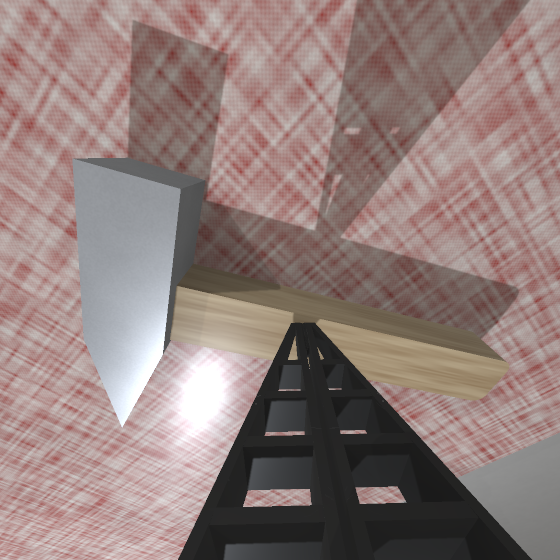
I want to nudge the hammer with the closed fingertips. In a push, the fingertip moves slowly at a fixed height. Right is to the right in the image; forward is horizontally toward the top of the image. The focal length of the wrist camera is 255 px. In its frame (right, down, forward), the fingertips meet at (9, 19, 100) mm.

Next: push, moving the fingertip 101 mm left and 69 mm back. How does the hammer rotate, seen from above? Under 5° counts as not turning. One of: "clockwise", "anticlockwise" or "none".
none

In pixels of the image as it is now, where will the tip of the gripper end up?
(96, 442)
